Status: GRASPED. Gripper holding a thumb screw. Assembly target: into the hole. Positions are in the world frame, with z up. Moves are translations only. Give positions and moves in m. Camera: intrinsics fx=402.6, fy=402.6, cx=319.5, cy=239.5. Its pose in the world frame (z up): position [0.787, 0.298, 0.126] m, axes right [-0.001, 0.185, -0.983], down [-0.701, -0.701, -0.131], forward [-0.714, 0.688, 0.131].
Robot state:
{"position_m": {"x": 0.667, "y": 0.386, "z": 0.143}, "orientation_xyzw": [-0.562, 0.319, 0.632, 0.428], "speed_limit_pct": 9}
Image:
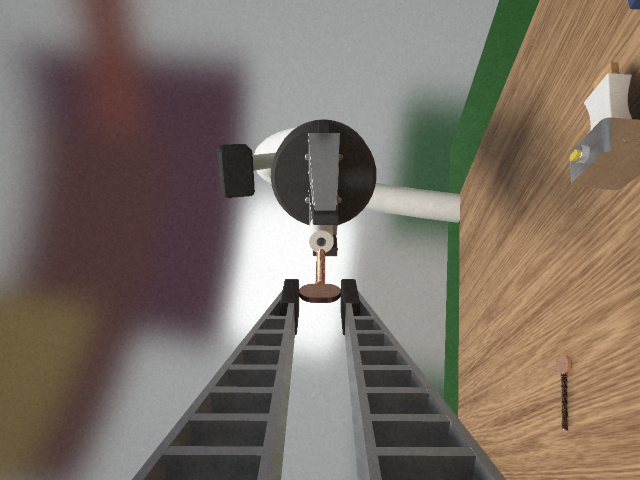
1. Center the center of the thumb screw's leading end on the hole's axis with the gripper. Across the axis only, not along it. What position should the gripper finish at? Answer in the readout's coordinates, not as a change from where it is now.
{"x": 0.667, "y": 0.386, "z": 0.143}
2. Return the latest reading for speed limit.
9%
